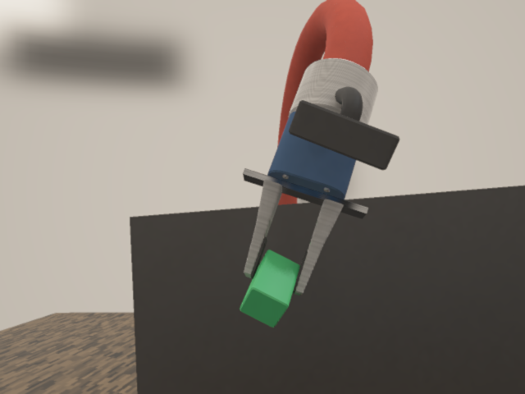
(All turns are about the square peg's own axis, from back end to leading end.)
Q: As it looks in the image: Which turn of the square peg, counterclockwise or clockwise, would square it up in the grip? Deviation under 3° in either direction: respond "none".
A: counterclockwise
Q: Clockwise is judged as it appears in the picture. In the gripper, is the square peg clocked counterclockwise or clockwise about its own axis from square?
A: clockwise
